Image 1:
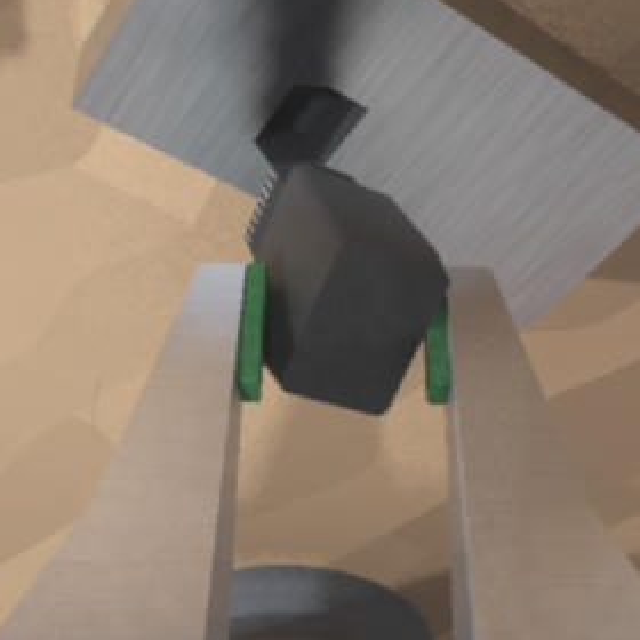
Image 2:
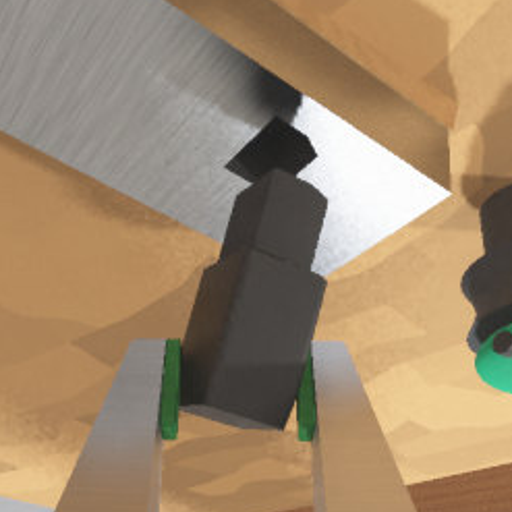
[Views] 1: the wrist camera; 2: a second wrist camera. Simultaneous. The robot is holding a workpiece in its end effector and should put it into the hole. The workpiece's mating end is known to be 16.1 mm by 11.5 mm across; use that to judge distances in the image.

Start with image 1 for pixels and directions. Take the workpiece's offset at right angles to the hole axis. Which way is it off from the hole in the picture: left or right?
Left
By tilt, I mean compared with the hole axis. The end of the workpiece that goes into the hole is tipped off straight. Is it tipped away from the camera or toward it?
away
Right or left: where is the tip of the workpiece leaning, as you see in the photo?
left
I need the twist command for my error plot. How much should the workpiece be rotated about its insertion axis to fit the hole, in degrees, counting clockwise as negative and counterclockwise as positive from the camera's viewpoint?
-8°
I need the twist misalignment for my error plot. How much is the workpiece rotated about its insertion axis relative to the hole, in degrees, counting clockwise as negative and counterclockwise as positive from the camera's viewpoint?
8°
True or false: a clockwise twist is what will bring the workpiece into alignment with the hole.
True
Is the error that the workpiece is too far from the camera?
Yes
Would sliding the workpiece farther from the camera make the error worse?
Yes
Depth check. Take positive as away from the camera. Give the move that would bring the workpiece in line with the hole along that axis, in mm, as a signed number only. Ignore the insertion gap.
-5.1
